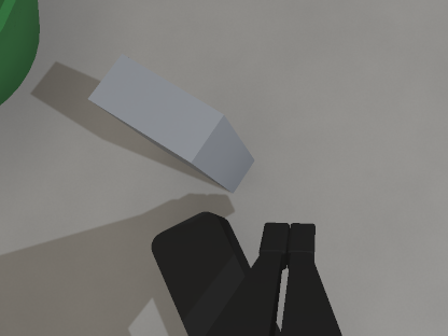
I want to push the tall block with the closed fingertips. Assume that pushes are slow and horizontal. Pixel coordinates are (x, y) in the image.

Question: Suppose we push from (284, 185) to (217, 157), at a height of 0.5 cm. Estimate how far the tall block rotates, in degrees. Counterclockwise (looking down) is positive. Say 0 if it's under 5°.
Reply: 0

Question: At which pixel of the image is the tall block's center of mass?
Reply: (187, 135)
